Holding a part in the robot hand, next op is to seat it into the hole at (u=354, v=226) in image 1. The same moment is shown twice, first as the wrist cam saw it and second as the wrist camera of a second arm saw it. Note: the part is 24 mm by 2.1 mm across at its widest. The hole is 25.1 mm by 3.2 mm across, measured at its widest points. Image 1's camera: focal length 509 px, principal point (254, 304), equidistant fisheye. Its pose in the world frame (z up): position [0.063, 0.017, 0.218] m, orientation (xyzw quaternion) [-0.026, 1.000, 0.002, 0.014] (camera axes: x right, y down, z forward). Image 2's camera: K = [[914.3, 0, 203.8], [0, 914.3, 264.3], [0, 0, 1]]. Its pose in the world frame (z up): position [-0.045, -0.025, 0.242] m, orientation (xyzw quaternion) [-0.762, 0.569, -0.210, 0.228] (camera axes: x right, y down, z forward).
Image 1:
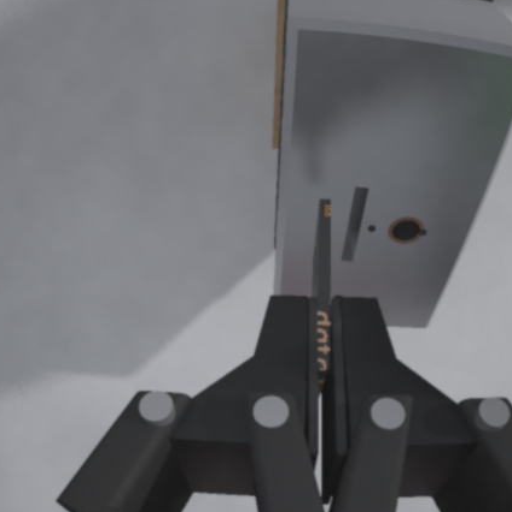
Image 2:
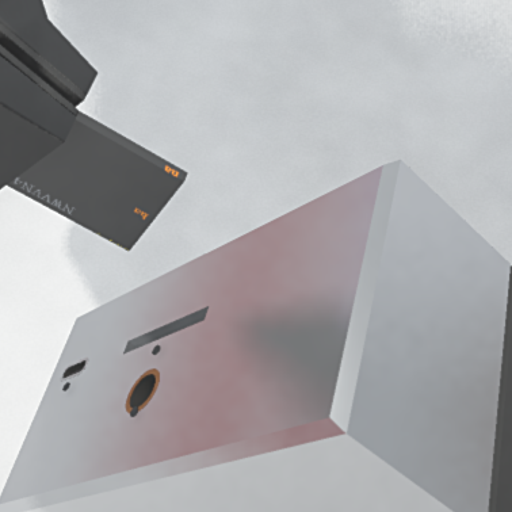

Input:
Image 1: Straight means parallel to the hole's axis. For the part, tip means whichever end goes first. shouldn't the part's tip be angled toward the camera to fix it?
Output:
no

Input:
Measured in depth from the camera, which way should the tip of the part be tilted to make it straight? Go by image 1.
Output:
Away from the camera

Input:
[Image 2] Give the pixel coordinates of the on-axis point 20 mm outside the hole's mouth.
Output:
(81, 272)

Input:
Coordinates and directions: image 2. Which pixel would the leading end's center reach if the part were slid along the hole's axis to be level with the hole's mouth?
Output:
(225, 267)

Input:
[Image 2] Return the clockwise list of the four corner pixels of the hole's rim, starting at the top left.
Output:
(127, 341), (209, 305), (204, 320), (122, 354)

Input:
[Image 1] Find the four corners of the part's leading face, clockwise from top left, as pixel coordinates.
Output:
(319, 197), (331, 198), (322, 260), (312, 259)

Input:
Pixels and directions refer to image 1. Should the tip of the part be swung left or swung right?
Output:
It should be swung left.

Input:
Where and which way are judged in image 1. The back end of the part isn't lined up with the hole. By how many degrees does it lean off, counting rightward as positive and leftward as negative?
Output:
-4°

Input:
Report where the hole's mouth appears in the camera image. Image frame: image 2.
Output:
(164, 331)

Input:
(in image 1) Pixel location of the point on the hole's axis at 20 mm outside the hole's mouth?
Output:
(360, 289)

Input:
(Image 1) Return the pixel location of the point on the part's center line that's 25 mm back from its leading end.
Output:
(318, 350)

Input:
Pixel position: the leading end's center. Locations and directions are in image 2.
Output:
(157, 214)

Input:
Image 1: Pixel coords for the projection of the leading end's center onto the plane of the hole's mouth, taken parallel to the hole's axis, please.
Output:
(318, 180)

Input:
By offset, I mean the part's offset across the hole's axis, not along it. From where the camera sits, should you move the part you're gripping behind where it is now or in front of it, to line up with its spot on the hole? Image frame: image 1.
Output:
Behind

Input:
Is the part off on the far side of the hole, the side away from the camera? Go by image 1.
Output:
No

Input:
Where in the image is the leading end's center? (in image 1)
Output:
(321, 232)

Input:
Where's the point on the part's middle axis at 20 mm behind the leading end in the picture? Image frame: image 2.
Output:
(56, 158)

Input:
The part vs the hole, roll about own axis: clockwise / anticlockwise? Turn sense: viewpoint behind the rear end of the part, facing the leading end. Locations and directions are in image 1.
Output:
anticlockwise

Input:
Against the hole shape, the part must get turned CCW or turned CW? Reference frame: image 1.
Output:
CW

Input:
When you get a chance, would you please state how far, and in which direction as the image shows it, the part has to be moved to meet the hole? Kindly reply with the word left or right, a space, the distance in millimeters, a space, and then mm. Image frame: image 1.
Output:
right 7.4 mm

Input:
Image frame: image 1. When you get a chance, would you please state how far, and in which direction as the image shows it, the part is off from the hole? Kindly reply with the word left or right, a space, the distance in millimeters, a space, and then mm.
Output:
left 7.4 mm
